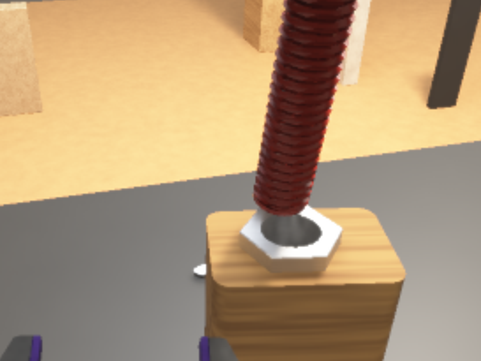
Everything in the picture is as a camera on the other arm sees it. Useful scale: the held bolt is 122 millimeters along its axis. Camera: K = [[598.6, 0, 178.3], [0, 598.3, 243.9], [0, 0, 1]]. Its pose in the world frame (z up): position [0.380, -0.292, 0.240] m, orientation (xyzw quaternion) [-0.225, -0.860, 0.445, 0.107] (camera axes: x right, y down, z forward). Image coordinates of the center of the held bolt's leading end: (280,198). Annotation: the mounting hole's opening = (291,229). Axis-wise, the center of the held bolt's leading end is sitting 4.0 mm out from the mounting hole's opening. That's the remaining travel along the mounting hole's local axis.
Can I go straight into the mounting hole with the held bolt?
Not yet. Tilt the held bolt's tail end 4.8° left and 8.7° away from the camera, pivoting on its leading end. Move the held bolt 5 mm right and 13 mm toward the camera. Then slide it straight in.

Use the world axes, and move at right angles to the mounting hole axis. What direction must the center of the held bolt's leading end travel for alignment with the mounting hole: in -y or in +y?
+y

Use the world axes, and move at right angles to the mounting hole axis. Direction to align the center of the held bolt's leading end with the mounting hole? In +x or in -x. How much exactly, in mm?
5 mm +x

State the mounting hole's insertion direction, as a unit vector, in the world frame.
[0.00, 0.00, -1.00]

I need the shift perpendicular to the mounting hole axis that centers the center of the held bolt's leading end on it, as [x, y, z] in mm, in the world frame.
[4.7, 12.9, 0.0]

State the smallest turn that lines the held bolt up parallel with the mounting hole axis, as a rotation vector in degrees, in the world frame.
[10, -2, 0]
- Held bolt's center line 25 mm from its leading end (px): (292,139)
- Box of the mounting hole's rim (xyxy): [260, 213, 322, 247]
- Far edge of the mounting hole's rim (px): (292,213)
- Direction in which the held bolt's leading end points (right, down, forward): [-0.04, 0.71, 0.71]
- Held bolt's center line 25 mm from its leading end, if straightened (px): (286,132)
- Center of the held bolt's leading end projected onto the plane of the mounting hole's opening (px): (279,208)
